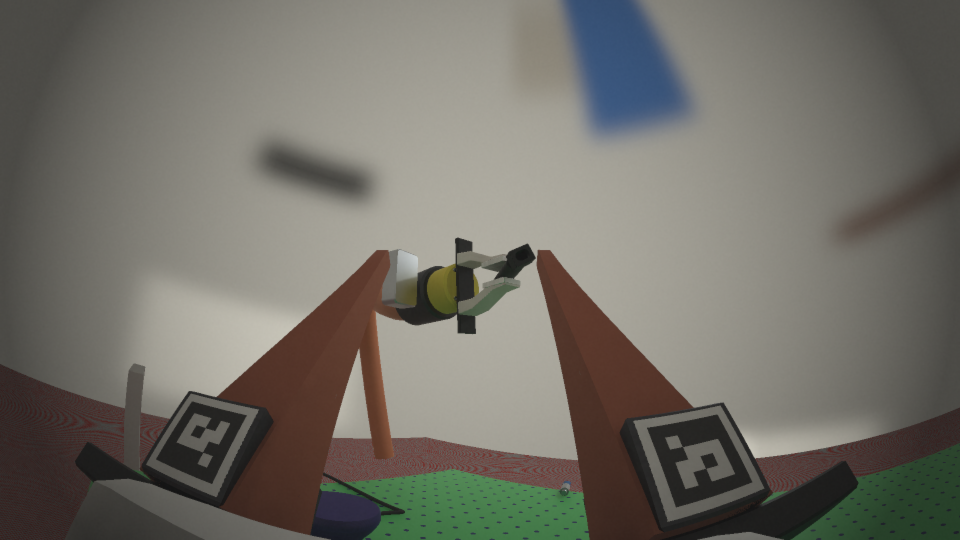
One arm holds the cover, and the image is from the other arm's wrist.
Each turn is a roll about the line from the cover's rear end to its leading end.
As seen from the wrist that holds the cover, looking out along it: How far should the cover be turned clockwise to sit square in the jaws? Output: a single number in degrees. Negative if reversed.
-24
